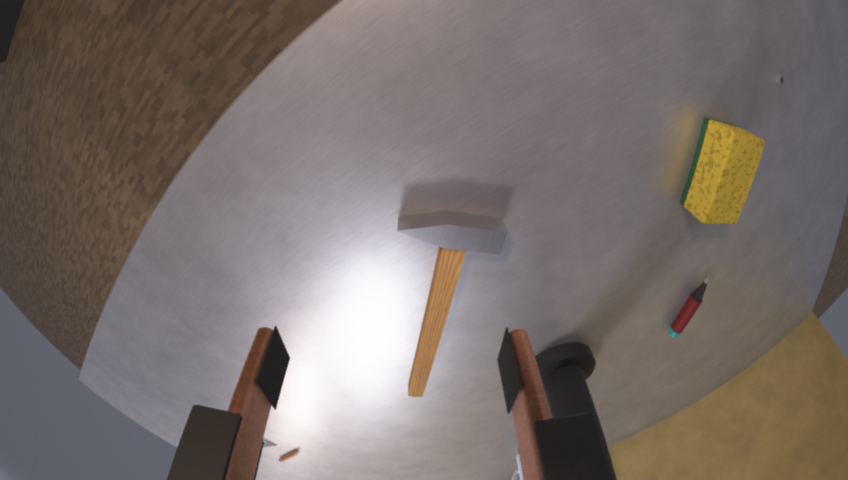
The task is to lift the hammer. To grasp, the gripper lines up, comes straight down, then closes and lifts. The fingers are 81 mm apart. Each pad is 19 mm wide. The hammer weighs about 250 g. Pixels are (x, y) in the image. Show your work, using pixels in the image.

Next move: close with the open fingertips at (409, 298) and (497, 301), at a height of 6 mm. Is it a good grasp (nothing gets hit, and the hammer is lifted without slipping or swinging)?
Way in: clear.
The fingers overlap it by 9 mm from their tips.
Width at the pads: 19 mm
Once gripped, the pads press on it head-on.
Weight: about 250 g
Center of mass: (455, 251), 58 mm horizontally from the middle of where it's gripped
The pads can hold that.
Answer: Yes.
